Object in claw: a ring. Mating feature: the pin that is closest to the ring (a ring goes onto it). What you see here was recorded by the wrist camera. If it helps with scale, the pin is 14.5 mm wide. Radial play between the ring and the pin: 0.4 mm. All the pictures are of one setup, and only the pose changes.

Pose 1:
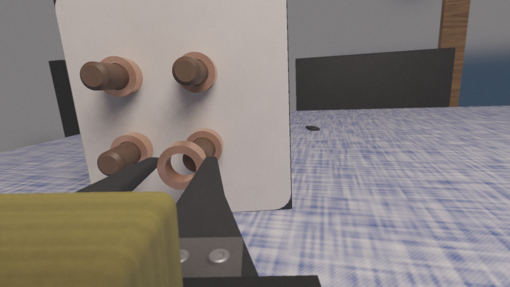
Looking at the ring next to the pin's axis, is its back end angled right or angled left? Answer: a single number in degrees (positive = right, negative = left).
+1
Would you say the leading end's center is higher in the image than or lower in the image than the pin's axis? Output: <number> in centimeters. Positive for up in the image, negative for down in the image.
-0.04
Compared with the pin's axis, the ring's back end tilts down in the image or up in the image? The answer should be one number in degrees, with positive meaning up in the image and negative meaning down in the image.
-1
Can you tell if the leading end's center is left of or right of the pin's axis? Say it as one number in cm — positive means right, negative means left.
-0.51
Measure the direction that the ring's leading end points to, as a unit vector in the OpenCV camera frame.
[-0.04, -0.25, 0.97]

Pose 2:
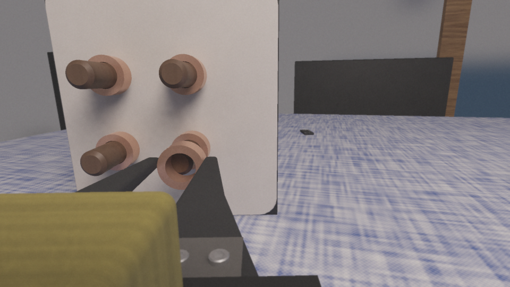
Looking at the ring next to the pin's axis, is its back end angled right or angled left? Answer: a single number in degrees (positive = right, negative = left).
0
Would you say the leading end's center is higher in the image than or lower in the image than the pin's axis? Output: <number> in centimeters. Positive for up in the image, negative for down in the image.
+0.09
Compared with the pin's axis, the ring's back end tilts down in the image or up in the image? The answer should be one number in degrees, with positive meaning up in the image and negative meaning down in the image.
0
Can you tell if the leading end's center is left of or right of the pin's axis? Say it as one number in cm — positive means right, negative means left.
+0.36
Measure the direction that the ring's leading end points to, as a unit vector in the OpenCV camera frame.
[-0.02, -0.23, 0.97]

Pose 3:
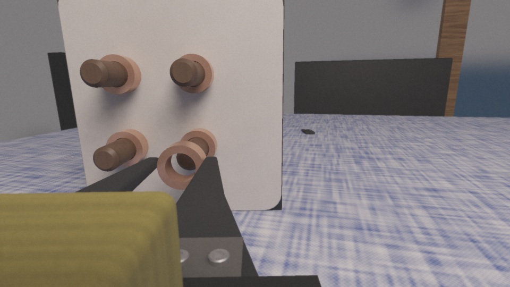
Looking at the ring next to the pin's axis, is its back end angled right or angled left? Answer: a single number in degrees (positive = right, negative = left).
0
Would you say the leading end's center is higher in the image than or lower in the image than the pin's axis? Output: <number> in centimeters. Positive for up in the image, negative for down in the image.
+0.01
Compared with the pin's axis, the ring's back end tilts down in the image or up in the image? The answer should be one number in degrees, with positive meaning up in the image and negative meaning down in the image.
0
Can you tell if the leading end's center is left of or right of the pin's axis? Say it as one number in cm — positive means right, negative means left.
-0.03
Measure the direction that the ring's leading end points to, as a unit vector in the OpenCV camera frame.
[-0.02, -0.23, 0.97]

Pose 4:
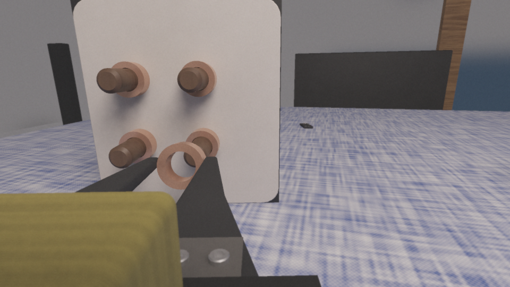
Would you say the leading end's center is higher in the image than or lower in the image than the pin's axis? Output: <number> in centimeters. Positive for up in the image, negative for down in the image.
+0.41
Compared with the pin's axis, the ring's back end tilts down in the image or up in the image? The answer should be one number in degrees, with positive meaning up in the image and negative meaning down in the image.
+10
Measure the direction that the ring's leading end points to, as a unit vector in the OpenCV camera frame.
[-0.02, -0.09, 1.00]

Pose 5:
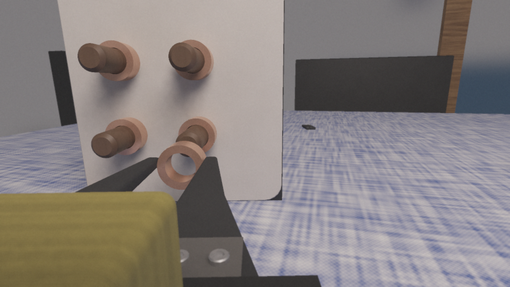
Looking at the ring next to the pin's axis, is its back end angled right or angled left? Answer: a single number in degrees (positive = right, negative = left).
0
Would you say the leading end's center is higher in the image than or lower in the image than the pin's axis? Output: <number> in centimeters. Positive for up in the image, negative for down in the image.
-0.77
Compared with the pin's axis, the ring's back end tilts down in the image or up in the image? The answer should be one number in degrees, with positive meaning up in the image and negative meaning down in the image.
0
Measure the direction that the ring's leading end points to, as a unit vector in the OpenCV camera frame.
[-0.01, -0.23, 0.97]

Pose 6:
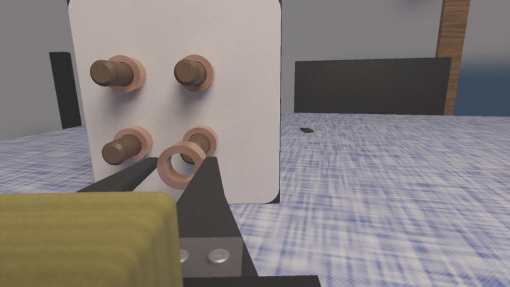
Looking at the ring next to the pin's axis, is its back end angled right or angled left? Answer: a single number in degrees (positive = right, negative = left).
0
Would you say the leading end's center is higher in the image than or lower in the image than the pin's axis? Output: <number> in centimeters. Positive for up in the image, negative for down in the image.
-0.02
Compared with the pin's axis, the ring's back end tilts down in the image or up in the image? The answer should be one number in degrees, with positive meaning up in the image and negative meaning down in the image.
0
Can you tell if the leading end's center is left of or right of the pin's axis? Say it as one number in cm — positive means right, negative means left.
+0.03
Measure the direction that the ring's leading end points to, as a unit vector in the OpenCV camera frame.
[-0.02, -0.23, 0.97]

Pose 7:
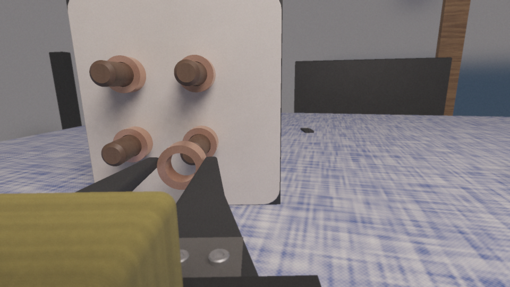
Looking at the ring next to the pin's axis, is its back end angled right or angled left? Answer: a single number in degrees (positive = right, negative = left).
0
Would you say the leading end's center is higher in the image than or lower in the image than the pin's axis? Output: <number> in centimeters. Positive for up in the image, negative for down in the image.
0.00
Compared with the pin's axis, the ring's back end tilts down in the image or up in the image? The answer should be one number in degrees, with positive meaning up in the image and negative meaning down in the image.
0
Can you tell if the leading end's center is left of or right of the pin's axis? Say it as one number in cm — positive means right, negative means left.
0.00
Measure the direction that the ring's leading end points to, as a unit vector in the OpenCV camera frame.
[-0.02, -0.23, 0.97]

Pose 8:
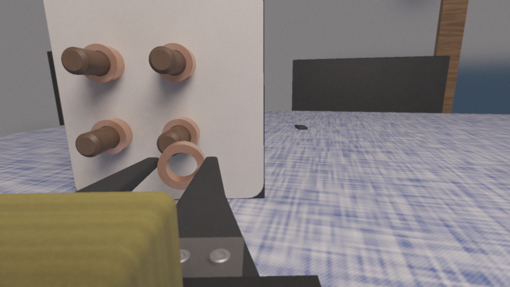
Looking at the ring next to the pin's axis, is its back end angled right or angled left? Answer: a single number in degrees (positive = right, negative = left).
+9
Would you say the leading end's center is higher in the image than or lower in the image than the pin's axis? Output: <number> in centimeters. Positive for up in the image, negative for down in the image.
-0.67
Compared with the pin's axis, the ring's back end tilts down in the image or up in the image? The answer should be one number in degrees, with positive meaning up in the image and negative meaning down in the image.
+3
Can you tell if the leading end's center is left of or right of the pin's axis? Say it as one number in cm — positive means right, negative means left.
+1.12
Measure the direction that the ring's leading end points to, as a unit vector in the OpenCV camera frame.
[-0.18, -0.18, 0.97]
